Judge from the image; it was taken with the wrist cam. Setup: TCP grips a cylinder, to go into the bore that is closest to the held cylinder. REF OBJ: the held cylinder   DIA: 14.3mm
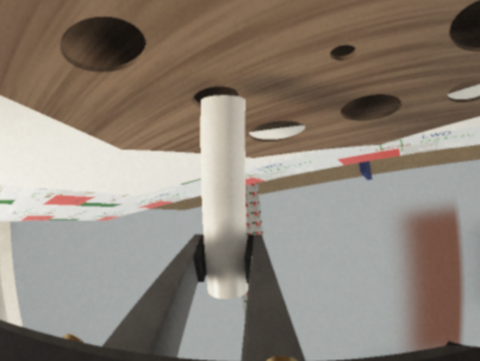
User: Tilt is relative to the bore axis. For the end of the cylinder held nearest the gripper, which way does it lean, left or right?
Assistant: left
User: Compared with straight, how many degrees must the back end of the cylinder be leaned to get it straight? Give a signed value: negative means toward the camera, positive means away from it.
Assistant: -15.9°
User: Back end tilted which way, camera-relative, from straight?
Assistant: Away from the camera.
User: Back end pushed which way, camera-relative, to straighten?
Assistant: Toward the camera.
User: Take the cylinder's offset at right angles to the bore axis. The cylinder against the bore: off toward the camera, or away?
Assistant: toward the camera
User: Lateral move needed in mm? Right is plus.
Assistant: -2 mm
